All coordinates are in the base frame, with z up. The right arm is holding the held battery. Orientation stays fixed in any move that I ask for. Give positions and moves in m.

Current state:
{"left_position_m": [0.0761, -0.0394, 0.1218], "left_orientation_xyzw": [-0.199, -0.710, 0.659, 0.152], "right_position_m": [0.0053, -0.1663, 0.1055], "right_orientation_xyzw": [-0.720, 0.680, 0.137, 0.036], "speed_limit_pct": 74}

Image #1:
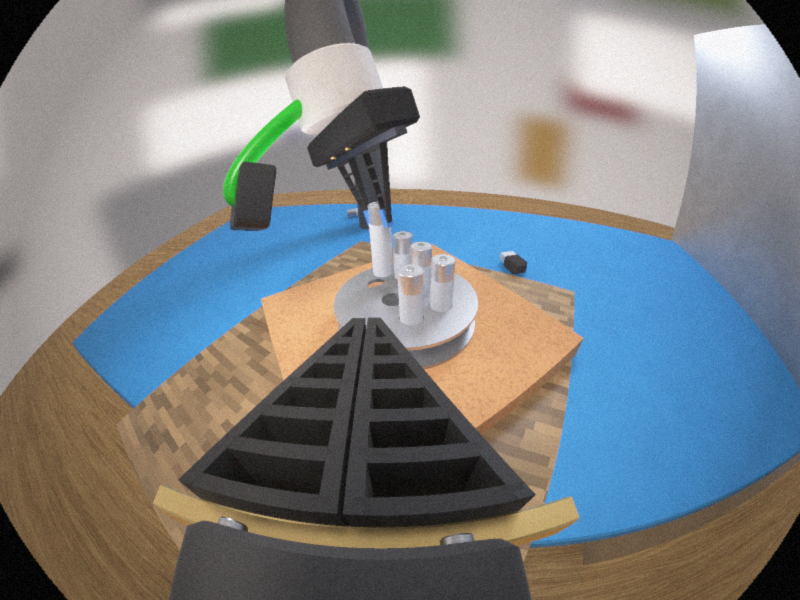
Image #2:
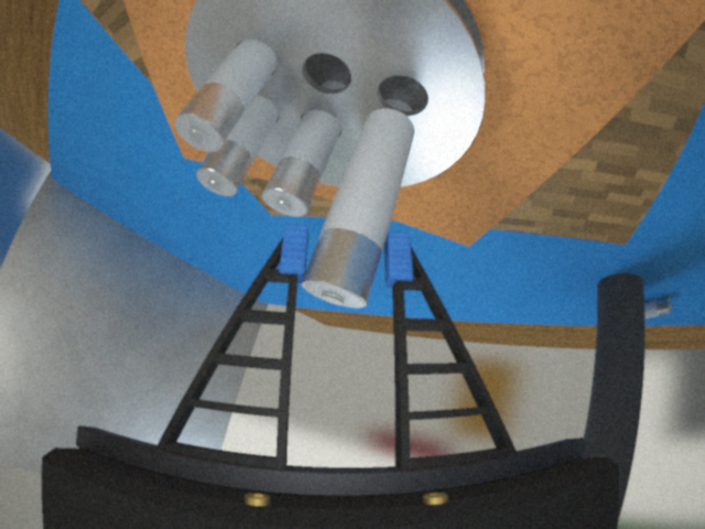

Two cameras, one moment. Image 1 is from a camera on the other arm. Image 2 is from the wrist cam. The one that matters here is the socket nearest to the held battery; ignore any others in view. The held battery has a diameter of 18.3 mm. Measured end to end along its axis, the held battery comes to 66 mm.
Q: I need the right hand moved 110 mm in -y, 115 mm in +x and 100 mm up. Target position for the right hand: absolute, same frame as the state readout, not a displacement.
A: [0.1203, -0.2763, 0.2055]
